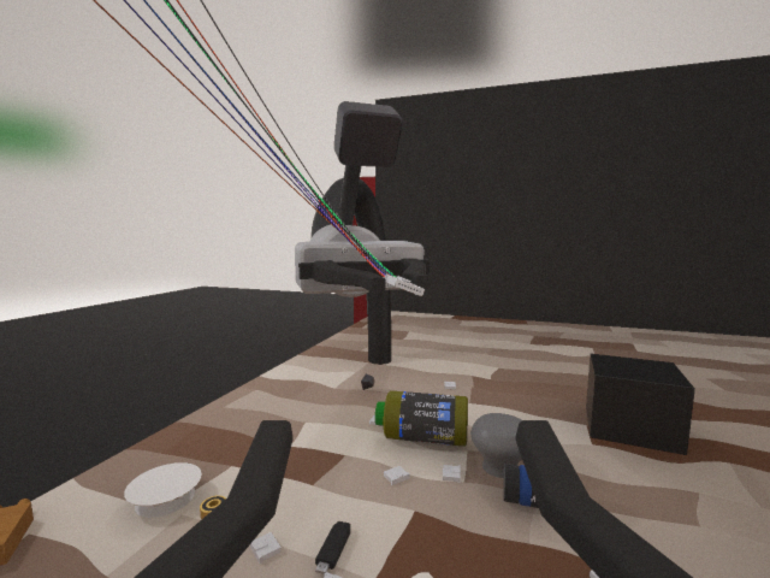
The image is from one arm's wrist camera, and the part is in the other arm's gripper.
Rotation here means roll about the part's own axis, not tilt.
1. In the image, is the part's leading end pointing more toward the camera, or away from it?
toward
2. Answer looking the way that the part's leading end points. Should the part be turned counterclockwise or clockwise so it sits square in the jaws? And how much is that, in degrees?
clockwise, 22°
